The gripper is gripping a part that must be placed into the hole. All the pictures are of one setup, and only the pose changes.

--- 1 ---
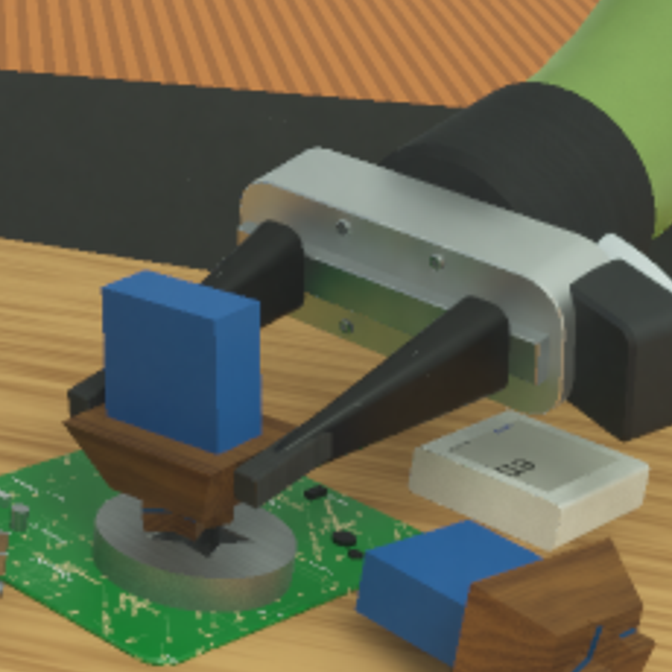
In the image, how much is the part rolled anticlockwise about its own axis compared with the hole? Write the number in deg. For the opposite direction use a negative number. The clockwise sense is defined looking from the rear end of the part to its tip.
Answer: 0.0
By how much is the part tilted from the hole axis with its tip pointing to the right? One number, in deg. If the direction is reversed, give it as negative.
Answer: +8.5
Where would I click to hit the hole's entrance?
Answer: (195, 531)

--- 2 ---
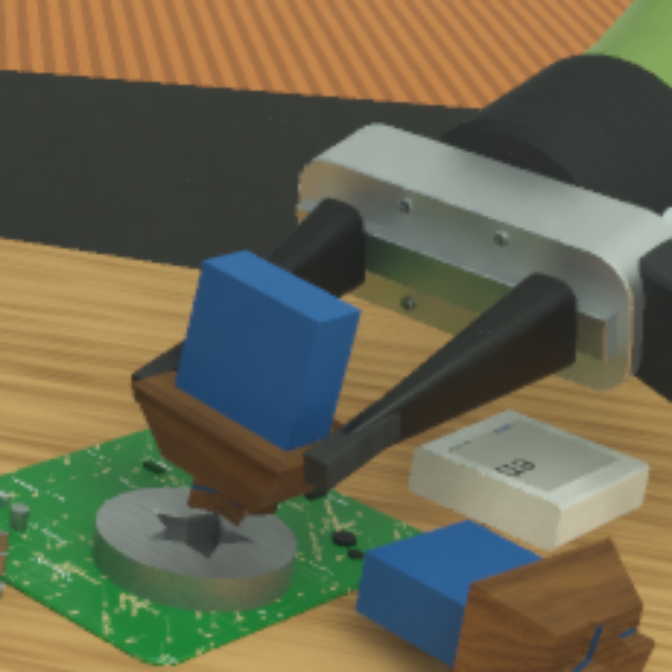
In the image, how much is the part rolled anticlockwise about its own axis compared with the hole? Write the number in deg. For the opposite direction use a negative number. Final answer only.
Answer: 0.0
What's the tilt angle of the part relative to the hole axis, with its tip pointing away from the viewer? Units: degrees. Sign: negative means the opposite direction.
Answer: +3.1
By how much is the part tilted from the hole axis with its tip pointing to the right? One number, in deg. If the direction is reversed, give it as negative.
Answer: -4.6
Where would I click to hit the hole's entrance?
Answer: (195, 531)

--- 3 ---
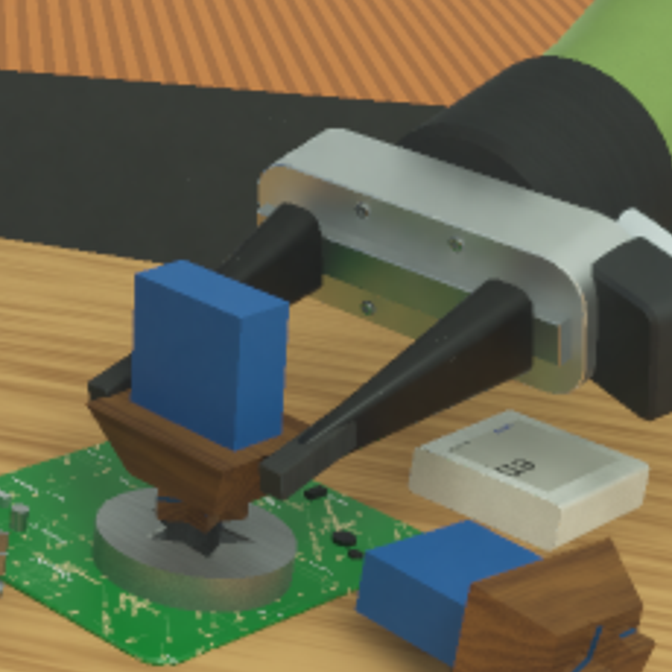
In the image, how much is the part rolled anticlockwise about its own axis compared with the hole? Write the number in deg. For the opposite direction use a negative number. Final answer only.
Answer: -4.7
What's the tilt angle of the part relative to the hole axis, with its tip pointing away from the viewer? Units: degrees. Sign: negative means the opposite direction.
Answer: +1.8
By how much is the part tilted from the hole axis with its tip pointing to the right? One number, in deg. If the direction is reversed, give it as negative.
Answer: +4.7
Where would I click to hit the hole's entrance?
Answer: (195, 531)

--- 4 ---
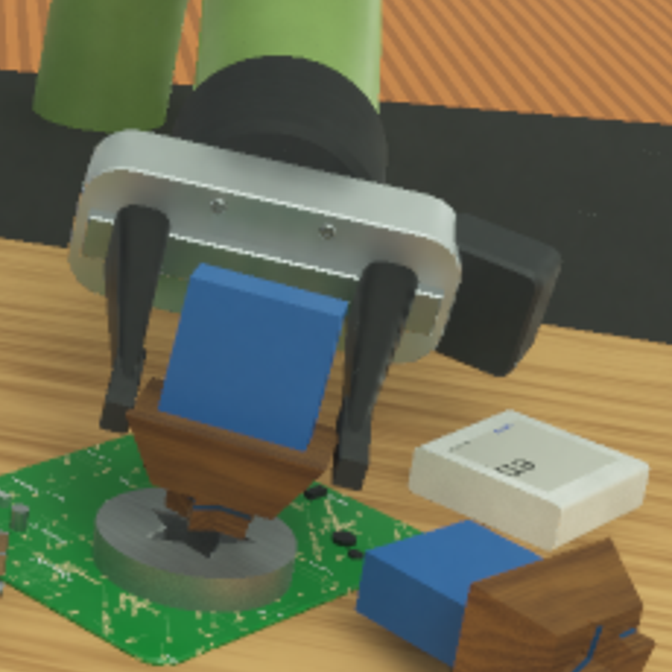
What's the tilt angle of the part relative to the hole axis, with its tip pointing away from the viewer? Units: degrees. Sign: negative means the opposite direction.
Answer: -5.2
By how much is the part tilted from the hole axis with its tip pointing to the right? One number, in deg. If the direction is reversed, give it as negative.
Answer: -5.7
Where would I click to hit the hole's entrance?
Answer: (195, 531)

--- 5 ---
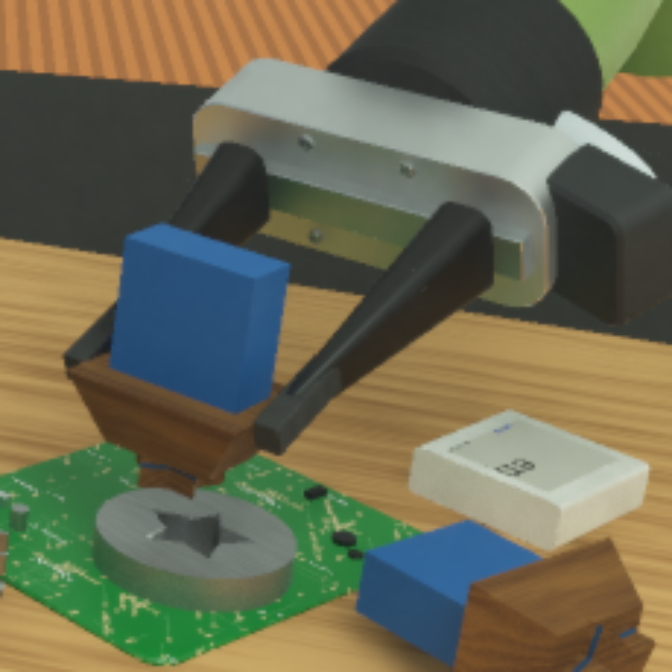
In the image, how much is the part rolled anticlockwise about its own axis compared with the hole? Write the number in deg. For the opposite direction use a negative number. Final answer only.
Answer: +8.8
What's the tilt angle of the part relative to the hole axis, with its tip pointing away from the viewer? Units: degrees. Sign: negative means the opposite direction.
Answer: 0.0
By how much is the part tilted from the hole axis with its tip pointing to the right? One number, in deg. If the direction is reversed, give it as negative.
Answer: 0.0
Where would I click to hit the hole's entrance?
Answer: (195, 531)
